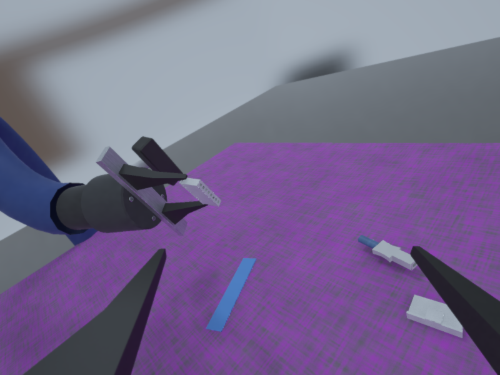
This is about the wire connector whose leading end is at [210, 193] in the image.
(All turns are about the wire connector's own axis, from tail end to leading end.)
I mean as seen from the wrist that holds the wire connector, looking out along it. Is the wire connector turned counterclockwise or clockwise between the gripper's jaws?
clockwise
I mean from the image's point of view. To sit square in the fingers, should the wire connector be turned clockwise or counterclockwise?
clockwise
